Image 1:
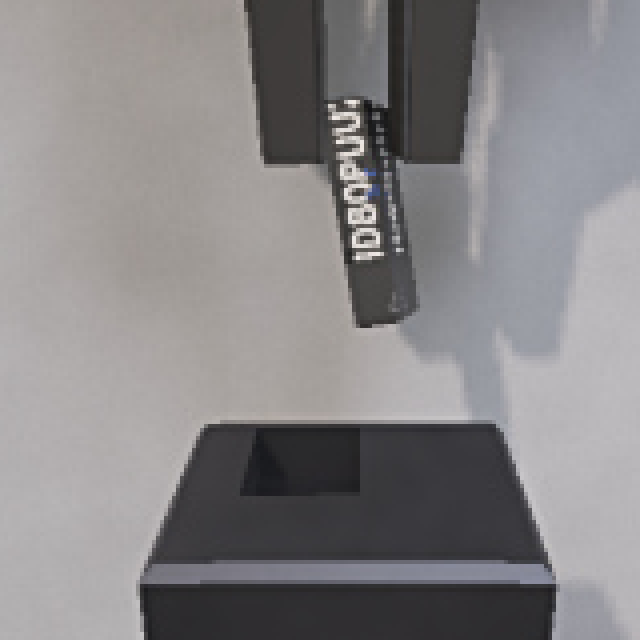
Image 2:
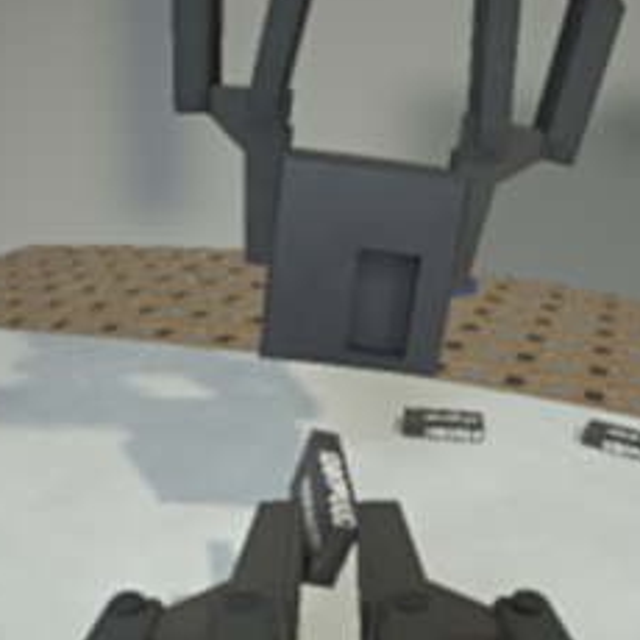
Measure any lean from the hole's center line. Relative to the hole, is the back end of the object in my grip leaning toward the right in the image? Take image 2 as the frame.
Yes
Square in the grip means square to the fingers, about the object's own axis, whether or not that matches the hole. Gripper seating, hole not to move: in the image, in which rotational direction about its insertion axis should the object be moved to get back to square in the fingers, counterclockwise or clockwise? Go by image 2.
Counterclockwise
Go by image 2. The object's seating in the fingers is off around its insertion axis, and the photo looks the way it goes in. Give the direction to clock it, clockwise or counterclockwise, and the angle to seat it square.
counterclockwise, 20°
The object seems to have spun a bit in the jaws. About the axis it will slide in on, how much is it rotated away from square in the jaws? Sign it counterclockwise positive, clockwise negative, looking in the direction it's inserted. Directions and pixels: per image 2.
-20°
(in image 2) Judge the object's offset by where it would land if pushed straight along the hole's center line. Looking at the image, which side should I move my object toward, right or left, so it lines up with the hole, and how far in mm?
Right, 14.0 mm
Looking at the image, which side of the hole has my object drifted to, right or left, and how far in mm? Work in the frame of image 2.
Left, 14.0 mm
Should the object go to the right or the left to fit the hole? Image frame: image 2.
It should go to the right.
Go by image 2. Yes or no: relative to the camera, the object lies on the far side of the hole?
Yes
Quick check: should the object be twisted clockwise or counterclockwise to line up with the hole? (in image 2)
counterclockwise
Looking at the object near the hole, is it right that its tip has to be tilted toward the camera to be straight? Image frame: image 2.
No
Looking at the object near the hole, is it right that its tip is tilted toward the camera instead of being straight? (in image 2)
Yes
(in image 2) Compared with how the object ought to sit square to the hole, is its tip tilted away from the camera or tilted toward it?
Toward it
